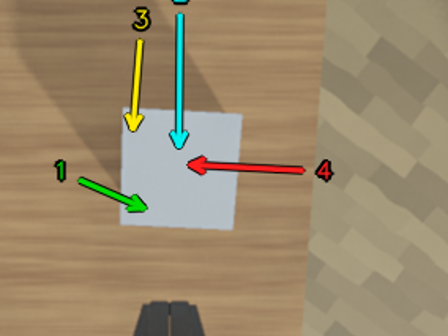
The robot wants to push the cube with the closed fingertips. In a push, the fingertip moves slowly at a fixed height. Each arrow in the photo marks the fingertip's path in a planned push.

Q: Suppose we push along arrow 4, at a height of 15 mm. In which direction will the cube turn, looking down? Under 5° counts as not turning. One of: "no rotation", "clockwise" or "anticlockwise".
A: no rotation
